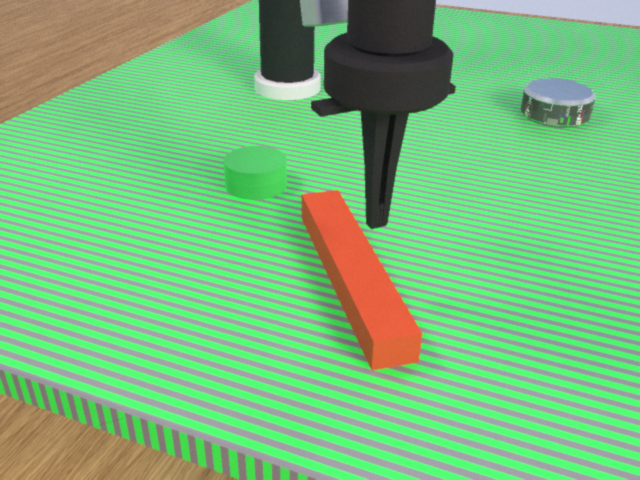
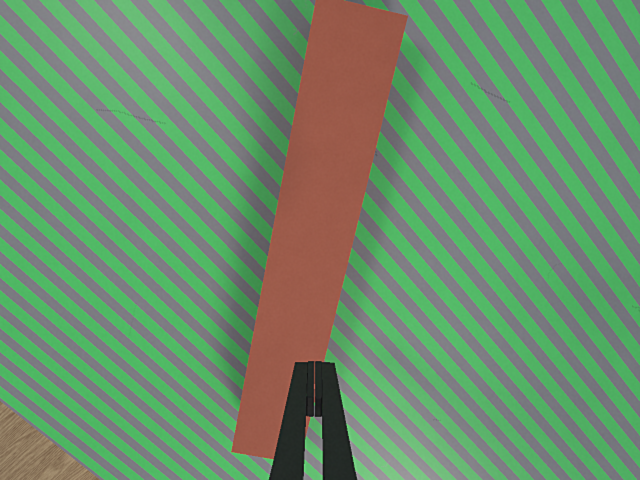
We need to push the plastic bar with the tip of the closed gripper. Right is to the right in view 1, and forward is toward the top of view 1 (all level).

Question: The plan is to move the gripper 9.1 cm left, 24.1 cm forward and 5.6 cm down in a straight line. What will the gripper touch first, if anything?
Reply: The cylinder
